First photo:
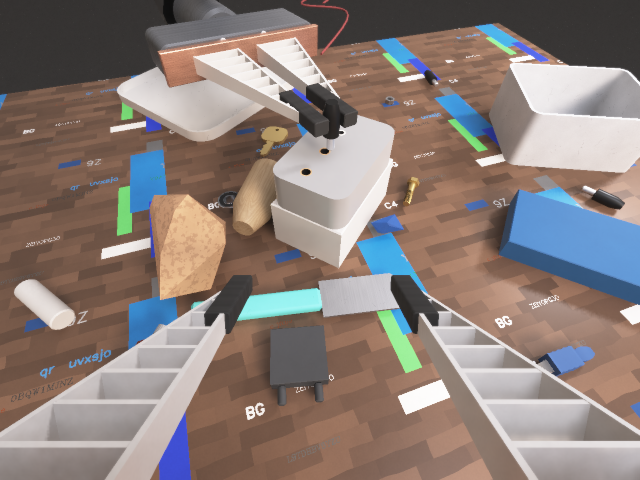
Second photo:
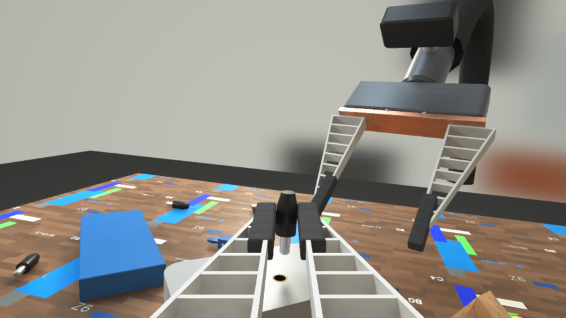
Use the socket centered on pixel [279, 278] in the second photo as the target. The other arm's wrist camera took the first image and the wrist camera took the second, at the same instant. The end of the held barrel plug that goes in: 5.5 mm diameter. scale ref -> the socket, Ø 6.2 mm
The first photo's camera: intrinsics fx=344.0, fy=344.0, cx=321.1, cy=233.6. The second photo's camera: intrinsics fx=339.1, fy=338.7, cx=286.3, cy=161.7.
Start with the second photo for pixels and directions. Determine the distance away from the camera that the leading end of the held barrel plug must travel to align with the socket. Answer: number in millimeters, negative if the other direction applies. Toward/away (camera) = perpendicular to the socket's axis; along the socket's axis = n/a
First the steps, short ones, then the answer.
The second photo: tip at (284, 253), socket at (279, 278)
The first photo: tip at (330, 148), socket at (324, 151)
Let g be the gap along the axis, d the offset away from the second photo's camera, and s the offset to the right in the second photo
s ≈ 1.5 mm
In the second photo it looks 12.1 mm out along the axis: 0.88 g + 0.48 d = 12.1
In the first photo it looks 1.7 mm out along the axis: 0.79 g - 0.51 d - 0.34 s = 1.7
Solving: g = 8.7 mm, d = 9.2 mm
Final answer: -9.2
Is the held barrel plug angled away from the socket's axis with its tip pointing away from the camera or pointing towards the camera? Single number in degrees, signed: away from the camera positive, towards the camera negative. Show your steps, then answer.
If it were straight, the held barrel plug would be seen about 65° from end-on
It's seen about 65° from end-on
Its top leans 65 - 65 = 0°
Final answer: 0
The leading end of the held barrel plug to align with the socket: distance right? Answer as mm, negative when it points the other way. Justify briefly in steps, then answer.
Tip at (284, 253), socket at (279, 278)
Gap along the axis ≈ 8.8 mm
Pushed straight in, it lands at (283, 269)
Its miss has a component of 3.0 px right
Scale that way ≈ 1.97 px/mm
Offset = 3.0 / 1.97 = 1.5 mm
Final answer: -1.5
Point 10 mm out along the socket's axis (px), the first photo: (324, 139)
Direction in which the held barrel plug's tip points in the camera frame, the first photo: [-0.01, 0.62, 0.78]
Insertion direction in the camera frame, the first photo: [-0.01, 0.62, 0.78]
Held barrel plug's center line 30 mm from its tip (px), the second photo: (287, 197)
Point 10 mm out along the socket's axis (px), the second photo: (281, 259)
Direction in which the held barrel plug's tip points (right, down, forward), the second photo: [-0.06, 0.98, 0.17]
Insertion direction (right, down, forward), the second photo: [-0.06, 0.98, 0.17]
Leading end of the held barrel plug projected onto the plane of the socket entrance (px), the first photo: (330, 159)
